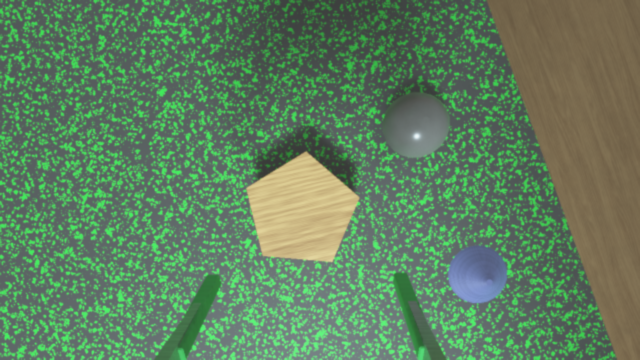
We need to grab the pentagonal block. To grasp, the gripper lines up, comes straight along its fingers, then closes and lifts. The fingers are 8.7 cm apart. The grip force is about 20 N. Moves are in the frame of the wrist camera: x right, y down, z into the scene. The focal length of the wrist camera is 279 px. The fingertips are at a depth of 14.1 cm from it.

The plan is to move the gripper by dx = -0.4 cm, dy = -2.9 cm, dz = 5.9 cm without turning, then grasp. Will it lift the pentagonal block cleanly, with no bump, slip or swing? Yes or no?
Yes
